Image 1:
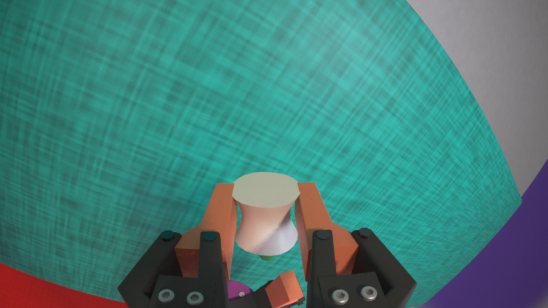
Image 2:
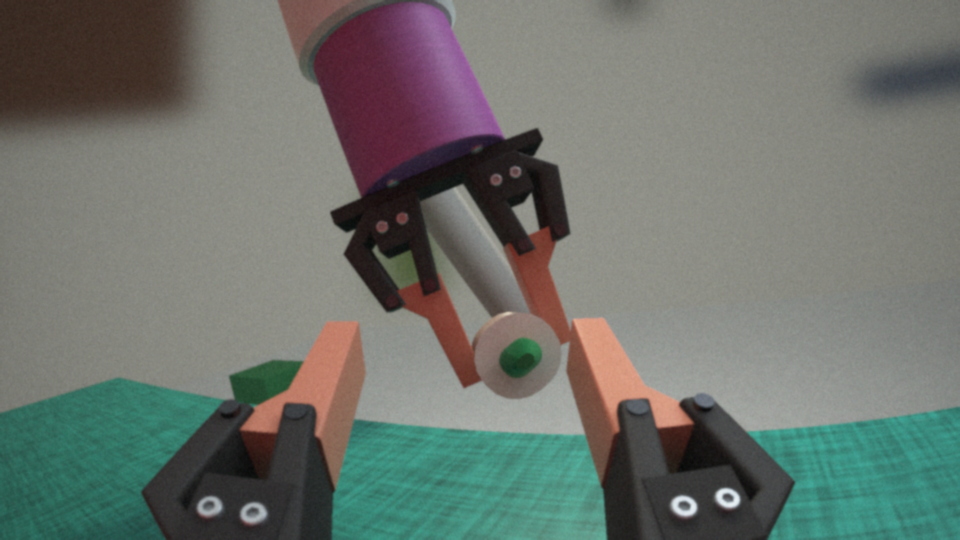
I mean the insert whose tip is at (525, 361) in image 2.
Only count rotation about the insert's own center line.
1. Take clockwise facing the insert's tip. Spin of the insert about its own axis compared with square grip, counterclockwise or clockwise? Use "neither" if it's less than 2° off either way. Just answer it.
Counterclockwise
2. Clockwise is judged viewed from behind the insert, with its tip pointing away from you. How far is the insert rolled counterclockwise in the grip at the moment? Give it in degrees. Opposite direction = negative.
-17
